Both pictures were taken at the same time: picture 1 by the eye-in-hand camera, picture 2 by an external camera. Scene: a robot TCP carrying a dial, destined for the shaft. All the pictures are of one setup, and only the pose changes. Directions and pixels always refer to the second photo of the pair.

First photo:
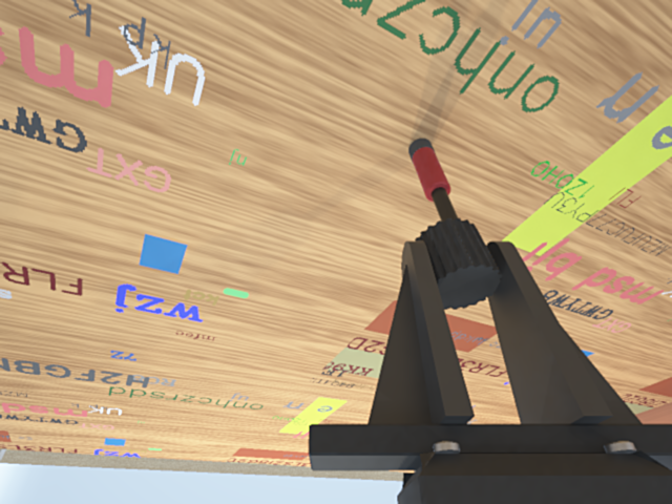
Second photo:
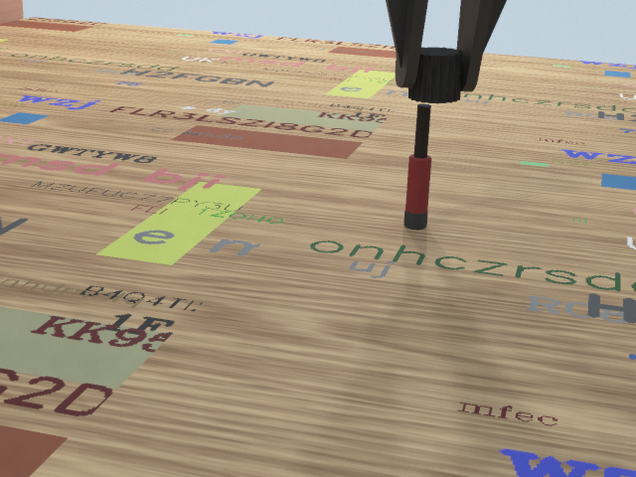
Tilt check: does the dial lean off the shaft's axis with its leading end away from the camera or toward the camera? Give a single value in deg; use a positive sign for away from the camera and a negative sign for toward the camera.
+1

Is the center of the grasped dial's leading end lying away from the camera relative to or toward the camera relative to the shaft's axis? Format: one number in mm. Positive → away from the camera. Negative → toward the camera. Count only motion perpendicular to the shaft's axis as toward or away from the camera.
+2.1
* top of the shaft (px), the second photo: (424, 105)

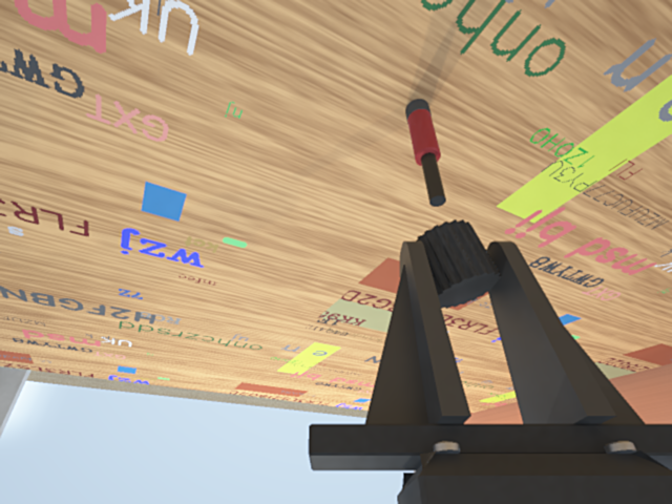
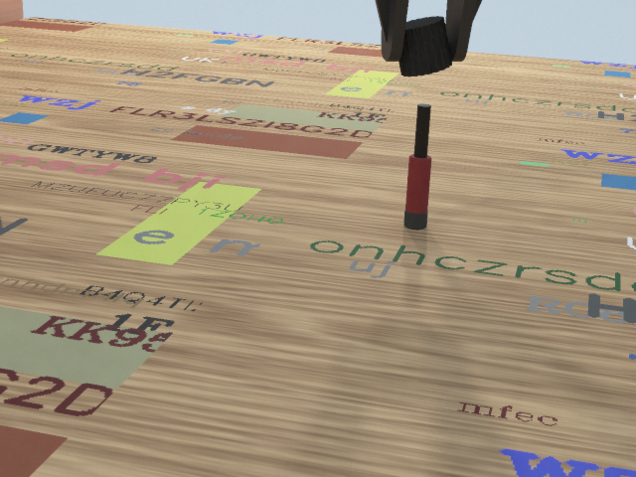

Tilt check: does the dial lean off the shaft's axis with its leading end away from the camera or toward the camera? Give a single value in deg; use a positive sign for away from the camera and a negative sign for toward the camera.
+3

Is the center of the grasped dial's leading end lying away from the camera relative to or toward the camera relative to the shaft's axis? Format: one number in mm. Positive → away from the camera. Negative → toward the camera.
+3.3
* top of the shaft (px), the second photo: (424, 105)

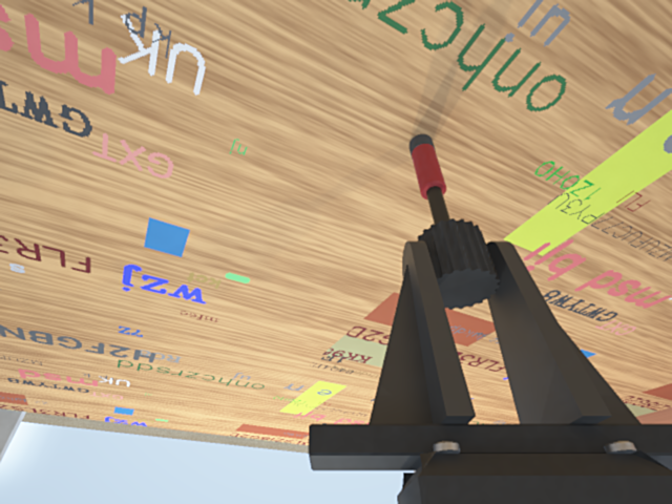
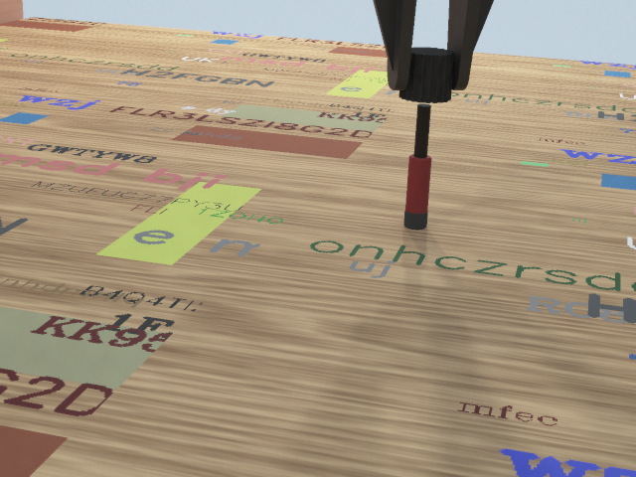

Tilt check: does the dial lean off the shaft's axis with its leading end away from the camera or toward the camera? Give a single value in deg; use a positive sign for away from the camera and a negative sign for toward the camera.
0

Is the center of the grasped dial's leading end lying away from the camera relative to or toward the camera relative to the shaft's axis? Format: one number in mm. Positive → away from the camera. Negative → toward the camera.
0.0
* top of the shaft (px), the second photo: (424, 105)

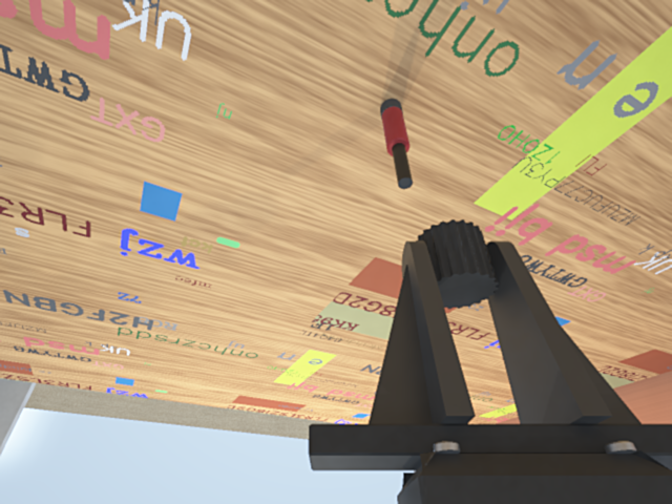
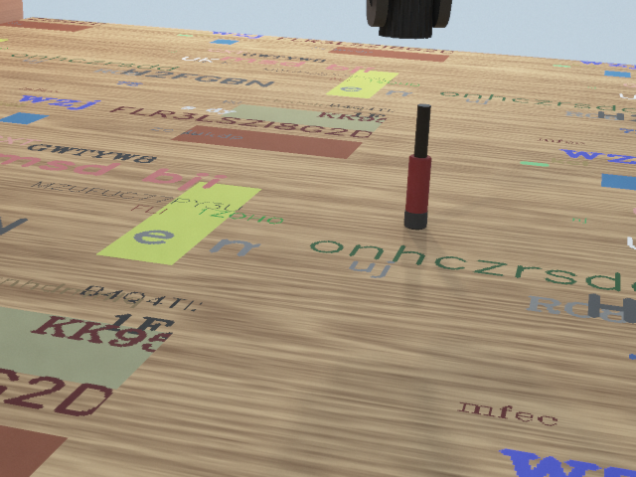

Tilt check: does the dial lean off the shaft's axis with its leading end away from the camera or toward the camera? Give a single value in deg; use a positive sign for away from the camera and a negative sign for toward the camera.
-2

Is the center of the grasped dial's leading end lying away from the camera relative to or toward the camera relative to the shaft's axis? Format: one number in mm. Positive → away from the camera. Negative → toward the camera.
-3.1
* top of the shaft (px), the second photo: (424, 105)
